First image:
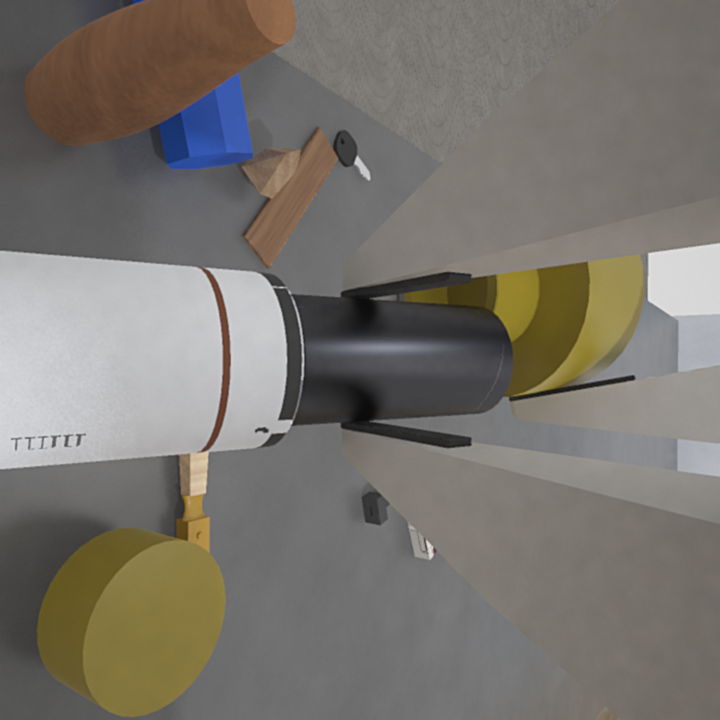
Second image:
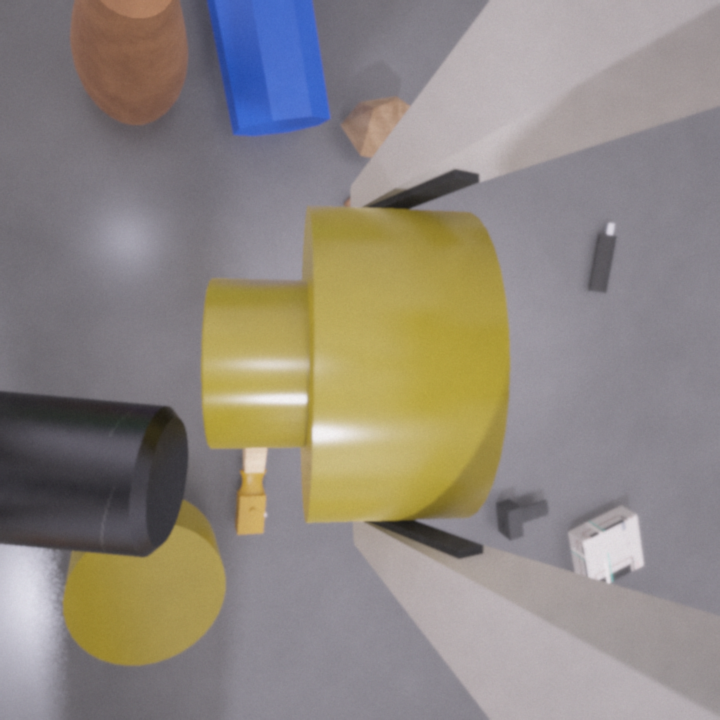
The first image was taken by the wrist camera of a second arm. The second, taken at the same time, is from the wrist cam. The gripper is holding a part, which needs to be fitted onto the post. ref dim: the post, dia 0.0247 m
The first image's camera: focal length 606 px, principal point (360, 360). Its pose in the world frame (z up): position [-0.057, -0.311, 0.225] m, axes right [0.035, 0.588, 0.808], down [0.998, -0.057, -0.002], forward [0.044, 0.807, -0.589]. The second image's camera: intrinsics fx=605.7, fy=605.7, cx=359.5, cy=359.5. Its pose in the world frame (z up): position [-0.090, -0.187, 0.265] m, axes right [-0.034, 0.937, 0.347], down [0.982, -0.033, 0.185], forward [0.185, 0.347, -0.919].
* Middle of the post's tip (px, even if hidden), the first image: (478, 359)
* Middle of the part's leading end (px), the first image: (447, 289)
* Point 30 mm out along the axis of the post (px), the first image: (565, 359)
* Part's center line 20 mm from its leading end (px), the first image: (495, 291)
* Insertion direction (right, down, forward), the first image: [-0.84, 0.00, -0.54]
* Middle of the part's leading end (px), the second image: (211, 363)
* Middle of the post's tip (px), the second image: (169, 480)
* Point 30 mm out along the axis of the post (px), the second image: (348, 497)
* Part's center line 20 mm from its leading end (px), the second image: (320, 363)
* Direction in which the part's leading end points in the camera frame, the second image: [-0.99, -0.01, -0.13]
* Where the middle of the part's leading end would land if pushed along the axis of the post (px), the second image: (197, 361)
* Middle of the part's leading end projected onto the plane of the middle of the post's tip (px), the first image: (439, 289)
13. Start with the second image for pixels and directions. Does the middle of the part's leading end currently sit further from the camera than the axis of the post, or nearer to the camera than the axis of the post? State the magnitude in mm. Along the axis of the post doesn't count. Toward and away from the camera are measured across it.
8.5 mm further
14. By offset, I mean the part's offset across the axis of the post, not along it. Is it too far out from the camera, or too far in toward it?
Too far out from the camera, 8.5 mm.
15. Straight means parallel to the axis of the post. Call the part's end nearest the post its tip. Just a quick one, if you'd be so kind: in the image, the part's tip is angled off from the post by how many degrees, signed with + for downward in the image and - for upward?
+6°
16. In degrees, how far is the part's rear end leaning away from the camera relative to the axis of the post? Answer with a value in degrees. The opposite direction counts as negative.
7
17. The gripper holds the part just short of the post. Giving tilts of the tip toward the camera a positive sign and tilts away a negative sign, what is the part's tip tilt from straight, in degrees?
+7°
